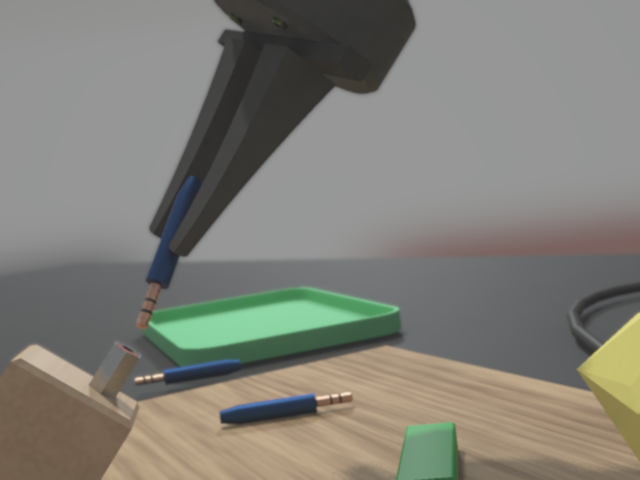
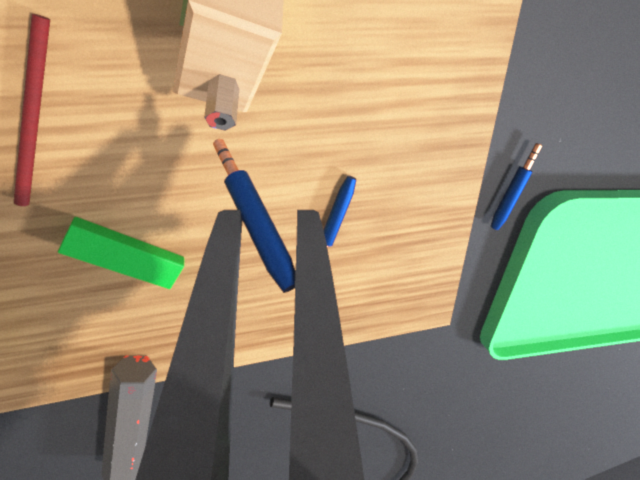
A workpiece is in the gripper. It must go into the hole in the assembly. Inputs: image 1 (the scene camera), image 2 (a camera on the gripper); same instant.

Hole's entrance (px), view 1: (127, 349)
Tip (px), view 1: (141, 327)
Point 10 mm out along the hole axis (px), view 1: (146, 319)
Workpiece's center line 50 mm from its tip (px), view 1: (195, 180)
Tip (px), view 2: (217, 141)
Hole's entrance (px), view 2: (220, 121)
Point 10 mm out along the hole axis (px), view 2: (217, 149)
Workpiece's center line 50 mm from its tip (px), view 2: (290, 287)
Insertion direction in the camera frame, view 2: [0.00, -0.92, 0.39]
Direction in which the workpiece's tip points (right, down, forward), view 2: [-0.46, -0.82, 0.34]
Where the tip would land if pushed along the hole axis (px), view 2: (220, 121)
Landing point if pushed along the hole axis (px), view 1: (127, 349)

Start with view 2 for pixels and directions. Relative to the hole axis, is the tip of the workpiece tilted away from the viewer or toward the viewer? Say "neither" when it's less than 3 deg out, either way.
Away

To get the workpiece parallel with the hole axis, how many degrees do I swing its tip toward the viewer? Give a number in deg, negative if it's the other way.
+8

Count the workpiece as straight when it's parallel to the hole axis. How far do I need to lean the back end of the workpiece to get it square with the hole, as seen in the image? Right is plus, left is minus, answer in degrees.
-26°

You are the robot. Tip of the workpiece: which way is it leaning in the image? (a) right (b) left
b
